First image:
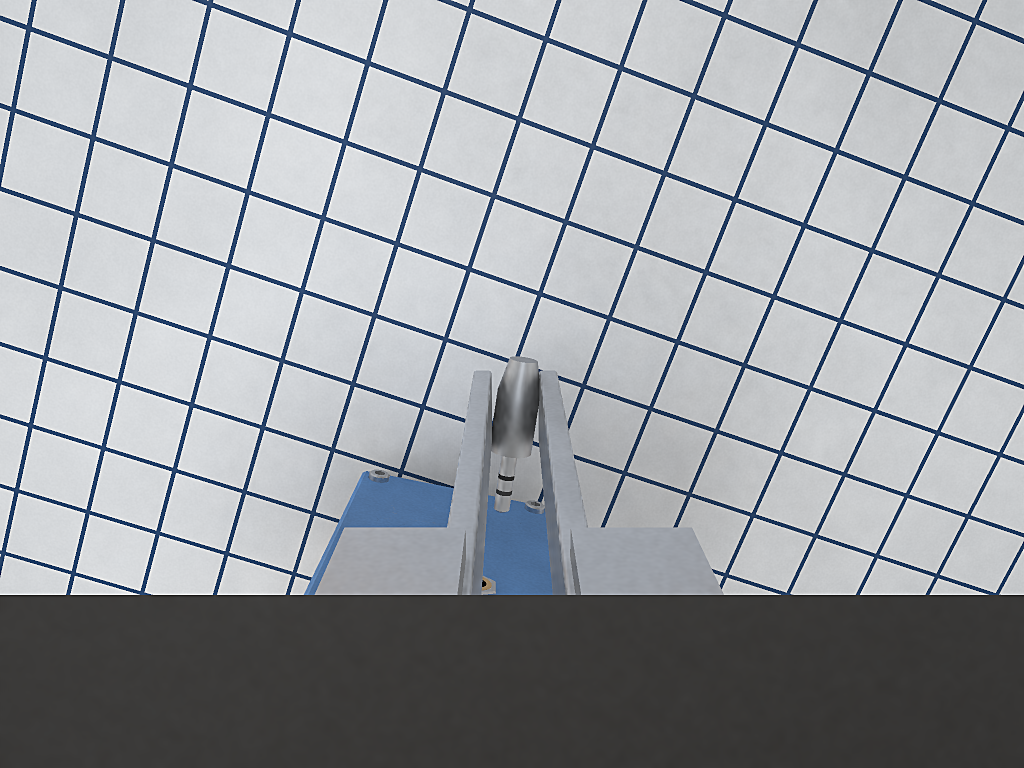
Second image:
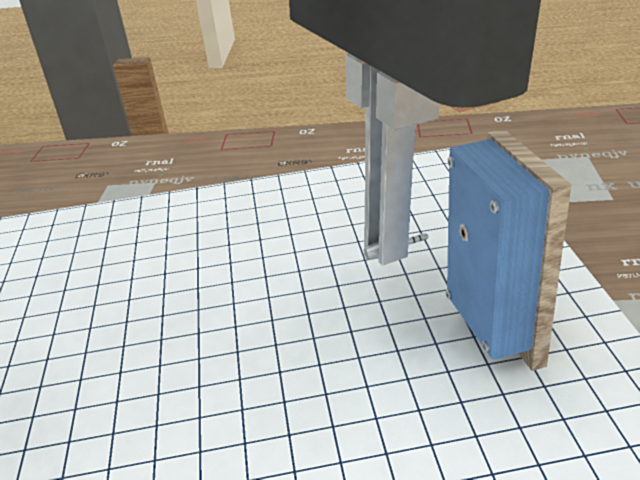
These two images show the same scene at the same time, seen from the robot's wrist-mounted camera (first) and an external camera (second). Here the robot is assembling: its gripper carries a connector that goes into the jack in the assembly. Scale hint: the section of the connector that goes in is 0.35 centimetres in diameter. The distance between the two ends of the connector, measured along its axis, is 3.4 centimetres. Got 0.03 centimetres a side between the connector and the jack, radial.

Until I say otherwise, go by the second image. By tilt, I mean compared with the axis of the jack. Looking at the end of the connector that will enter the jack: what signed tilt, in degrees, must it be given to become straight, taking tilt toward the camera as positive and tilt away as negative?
4°
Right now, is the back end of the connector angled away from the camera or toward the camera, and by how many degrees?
Toward the camera, 4 degrees
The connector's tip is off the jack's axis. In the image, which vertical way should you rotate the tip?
Down
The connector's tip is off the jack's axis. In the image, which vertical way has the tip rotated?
Up
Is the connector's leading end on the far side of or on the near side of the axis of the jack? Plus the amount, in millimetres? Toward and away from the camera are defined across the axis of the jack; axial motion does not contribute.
Near side, 0.6 mm
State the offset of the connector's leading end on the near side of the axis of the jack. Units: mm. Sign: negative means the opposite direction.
+0.6
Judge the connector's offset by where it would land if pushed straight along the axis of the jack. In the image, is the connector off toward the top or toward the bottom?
Top
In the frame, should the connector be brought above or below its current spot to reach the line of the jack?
Below
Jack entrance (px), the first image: (477, 582)
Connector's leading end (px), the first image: (501, 510)
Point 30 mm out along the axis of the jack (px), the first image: (505, 461)
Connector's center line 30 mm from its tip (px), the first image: (520, 379)
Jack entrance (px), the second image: (463, 232)
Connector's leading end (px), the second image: (427, 235)
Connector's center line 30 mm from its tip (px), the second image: (373, 251)
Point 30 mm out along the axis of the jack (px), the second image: (409, 246)
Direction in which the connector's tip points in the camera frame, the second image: [0.93, -0.26, 0.25]
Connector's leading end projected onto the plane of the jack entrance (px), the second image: (462, 227)
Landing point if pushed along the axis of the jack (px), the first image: (482, 589)
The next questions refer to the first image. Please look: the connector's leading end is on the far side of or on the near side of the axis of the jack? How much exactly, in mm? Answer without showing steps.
Near side, 2.5 mm
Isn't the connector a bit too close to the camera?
Yes
